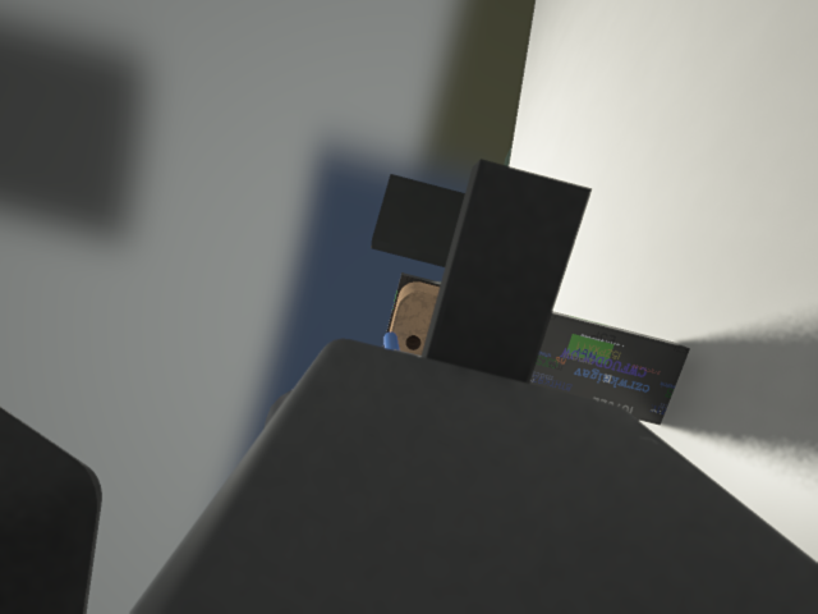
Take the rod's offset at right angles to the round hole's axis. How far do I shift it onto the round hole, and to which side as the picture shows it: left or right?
9.8 mm to the right

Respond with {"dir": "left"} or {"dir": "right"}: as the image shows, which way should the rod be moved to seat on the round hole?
{"dir": "right"}

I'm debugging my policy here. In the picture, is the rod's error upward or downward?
Upward

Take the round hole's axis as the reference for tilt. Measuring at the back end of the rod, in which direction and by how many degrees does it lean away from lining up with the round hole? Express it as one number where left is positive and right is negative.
-3°
